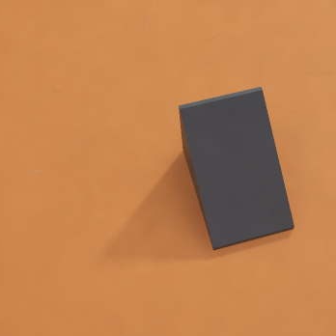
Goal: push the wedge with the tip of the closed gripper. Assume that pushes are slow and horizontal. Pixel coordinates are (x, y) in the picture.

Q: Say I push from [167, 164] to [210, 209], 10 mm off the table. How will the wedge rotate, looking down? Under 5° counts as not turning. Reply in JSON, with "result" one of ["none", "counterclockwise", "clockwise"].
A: {"result": "counterclockwise"}
